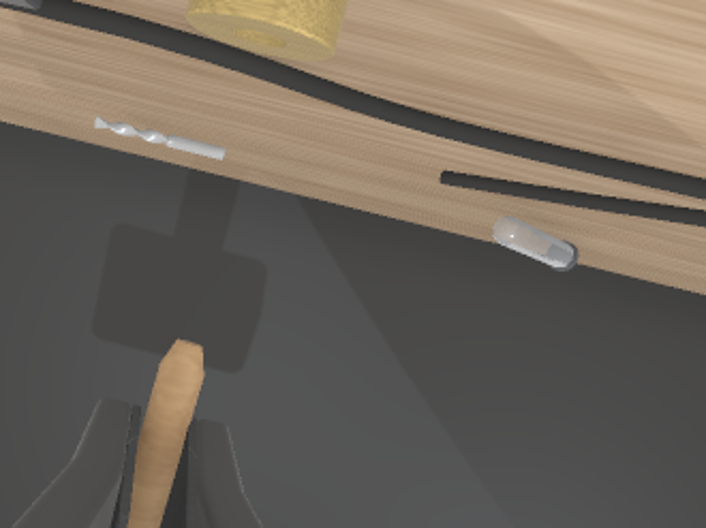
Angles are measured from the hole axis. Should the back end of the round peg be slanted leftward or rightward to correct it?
It should be slanted rightward.
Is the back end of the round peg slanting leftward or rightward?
It slants leftward.
